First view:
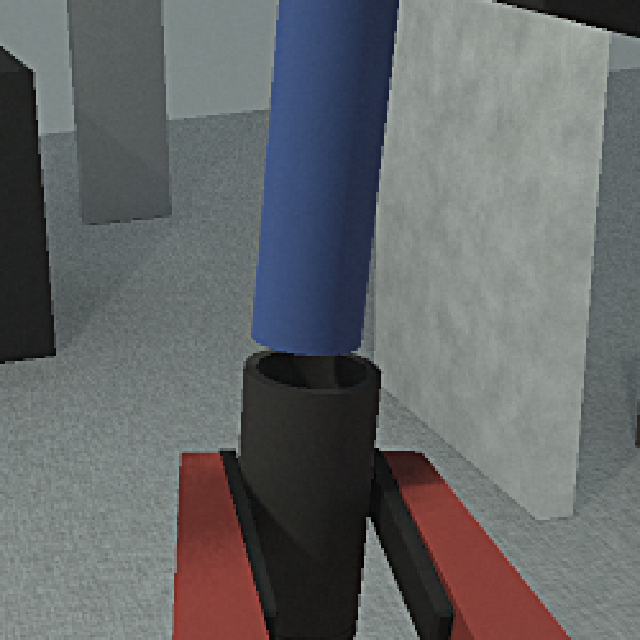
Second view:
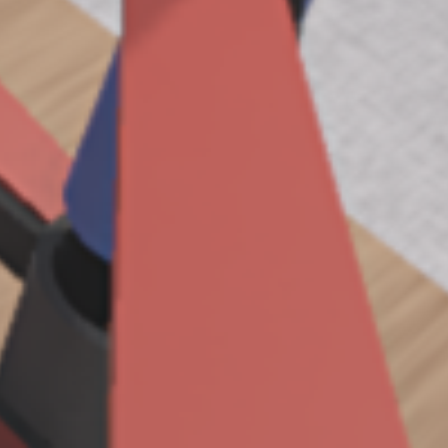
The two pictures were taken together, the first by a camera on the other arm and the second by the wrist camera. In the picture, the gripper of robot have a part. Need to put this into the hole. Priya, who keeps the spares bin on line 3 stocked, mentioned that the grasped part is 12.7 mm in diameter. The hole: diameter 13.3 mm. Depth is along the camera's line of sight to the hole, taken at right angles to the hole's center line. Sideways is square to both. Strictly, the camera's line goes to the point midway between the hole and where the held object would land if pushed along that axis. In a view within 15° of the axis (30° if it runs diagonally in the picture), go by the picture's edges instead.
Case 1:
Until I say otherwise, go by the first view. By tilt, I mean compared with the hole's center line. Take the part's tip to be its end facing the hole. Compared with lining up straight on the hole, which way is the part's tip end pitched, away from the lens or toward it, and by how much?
Toward the lens, 3°
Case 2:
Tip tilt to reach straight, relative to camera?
3° away from the camera.
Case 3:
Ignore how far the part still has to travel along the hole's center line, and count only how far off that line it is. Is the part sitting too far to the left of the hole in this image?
Yes
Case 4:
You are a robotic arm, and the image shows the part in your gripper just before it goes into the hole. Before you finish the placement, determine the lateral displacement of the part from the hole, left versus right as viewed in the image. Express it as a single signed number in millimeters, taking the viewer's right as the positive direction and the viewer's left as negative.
-1 mm
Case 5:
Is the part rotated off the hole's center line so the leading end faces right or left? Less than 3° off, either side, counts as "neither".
neither
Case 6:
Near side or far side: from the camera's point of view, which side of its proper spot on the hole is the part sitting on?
Near side
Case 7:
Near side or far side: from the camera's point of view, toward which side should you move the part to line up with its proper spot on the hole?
Far side
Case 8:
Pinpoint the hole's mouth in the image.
(312, 368)
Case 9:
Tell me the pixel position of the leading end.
(305, 339)
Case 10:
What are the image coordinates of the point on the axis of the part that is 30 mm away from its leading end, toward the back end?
(331, 78)
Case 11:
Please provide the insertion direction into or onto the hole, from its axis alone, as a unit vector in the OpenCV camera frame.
[0.01, 0.94, 0.35]
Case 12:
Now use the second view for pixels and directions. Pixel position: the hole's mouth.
(128, 278)
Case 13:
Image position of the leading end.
(136, 210)
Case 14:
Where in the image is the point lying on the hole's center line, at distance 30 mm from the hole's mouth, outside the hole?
(227, 11)
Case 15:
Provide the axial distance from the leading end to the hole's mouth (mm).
5 mm
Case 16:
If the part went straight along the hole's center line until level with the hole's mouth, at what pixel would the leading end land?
(121, 249)
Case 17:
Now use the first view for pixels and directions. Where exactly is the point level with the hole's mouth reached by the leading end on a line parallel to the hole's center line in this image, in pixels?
(302, 376)
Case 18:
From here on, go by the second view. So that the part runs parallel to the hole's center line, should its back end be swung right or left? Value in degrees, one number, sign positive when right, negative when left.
-1
